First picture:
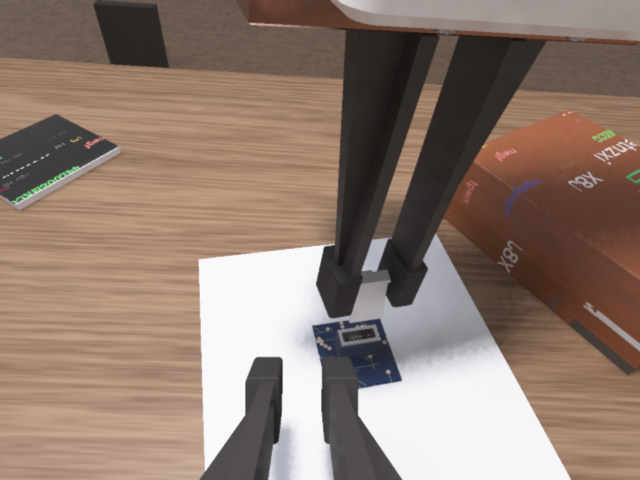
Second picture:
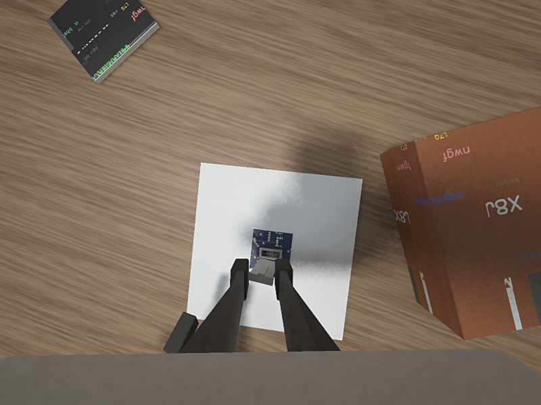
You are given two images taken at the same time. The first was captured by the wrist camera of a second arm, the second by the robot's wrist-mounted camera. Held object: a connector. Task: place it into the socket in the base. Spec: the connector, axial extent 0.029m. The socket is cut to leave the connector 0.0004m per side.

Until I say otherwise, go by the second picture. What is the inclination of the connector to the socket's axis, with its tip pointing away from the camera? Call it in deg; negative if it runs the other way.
-3
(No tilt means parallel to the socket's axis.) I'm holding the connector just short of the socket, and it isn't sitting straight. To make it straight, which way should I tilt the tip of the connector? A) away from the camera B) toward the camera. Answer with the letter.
A
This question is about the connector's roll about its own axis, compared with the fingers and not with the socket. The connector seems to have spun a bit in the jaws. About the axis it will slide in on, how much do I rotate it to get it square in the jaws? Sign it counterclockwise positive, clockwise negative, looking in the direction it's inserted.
9°
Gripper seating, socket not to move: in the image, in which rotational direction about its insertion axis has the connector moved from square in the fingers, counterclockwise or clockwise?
Clockwise
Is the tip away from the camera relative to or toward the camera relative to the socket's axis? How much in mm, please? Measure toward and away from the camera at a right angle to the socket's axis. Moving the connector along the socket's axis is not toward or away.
away, 1.7 mm
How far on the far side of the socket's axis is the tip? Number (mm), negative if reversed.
1.7
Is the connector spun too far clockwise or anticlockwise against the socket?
clockwise
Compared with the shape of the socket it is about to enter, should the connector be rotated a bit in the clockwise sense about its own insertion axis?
No
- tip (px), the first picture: (364, 316)
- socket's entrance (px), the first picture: (358, 335)
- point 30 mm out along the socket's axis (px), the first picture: (367, 297)
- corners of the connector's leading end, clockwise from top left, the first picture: (347, 314), (380, 309), (382, 318), (349, 323)
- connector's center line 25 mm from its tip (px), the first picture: (367, 284)
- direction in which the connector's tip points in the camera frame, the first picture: [0.04, 0.65, 0.76]
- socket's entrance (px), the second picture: (270, 254)
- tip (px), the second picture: (268, 263)
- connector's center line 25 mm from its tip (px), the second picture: (261, 276)
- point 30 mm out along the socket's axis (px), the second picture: (267, 266)
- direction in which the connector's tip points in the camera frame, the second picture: [0.17, -0.06, 0.98]
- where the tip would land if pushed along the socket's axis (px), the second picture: (270, 256)
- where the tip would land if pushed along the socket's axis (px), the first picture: (359, 338)
